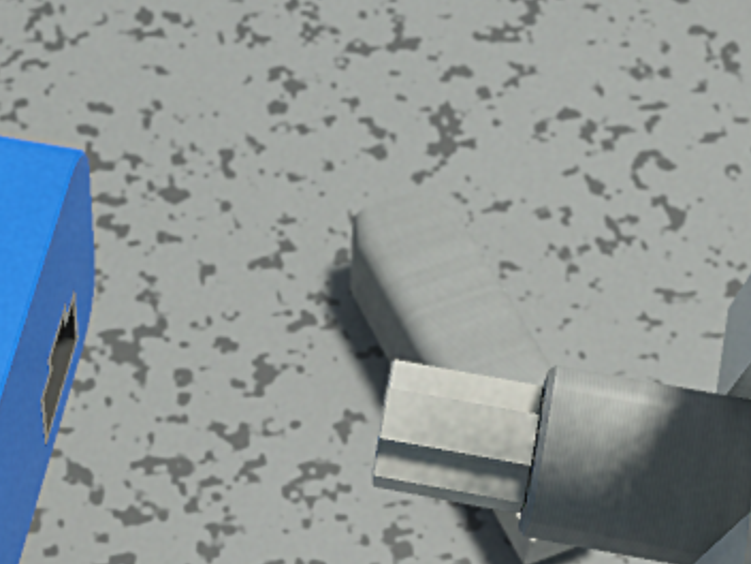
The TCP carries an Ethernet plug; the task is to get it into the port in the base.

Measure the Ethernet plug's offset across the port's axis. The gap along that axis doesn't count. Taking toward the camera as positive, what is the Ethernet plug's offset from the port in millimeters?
3.1 mm
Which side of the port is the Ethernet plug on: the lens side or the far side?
the lens side
